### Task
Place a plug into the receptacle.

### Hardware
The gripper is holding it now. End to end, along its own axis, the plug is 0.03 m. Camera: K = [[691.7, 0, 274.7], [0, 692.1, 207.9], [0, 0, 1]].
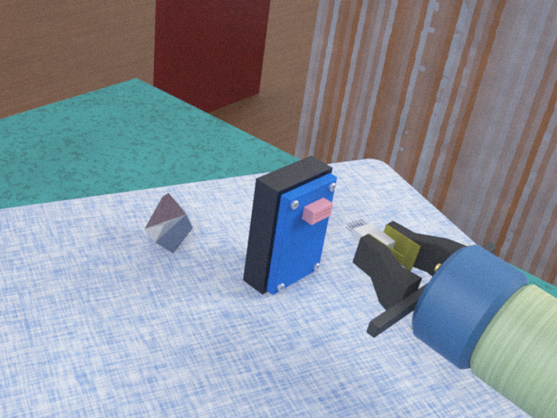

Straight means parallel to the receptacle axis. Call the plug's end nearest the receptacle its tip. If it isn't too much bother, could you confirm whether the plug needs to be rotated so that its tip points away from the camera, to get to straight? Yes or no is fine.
No

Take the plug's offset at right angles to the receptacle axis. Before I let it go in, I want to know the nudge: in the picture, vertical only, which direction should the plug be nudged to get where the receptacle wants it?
Down

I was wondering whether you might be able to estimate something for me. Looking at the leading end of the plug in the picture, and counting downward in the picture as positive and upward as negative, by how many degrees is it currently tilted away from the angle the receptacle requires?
-6.3°
